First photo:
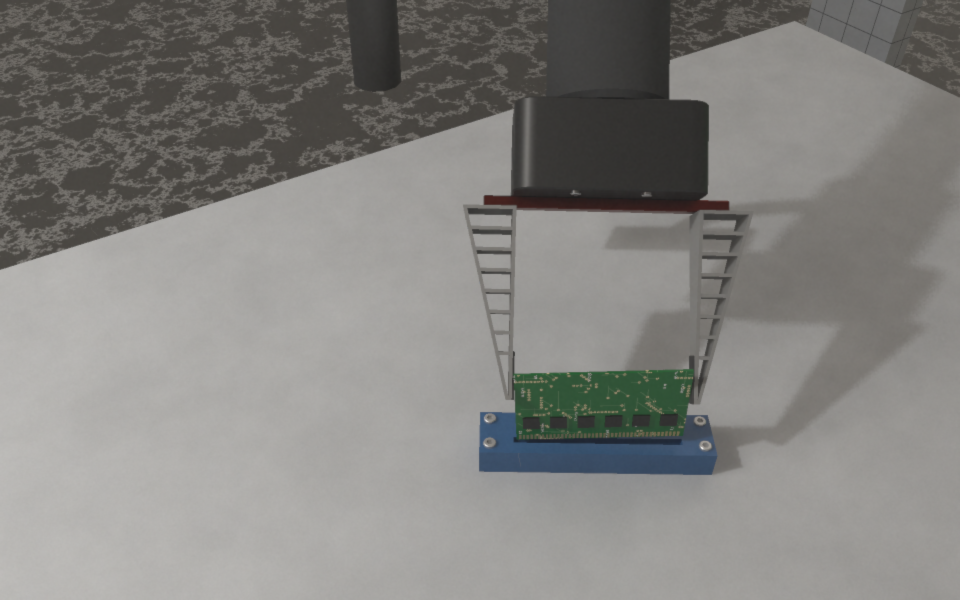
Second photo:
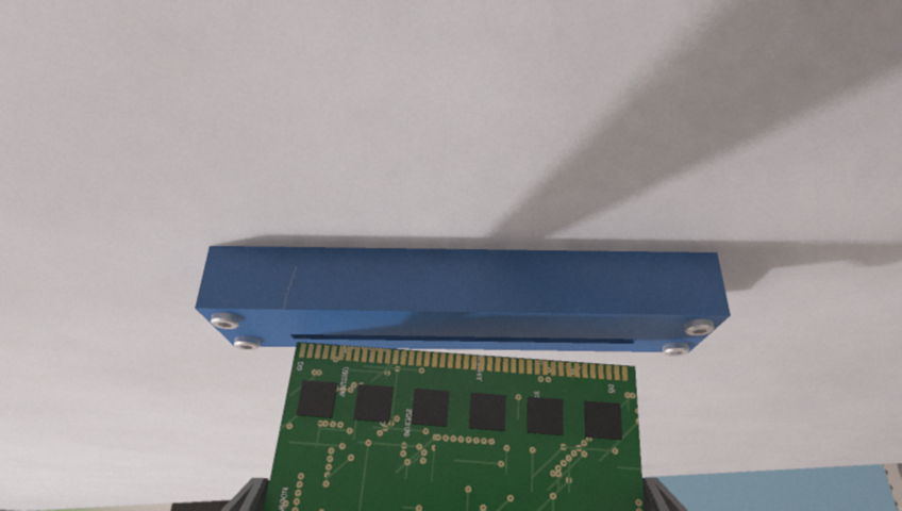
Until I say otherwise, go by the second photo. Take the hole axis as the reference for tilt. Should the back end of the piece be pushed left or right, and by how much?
Right, 3°
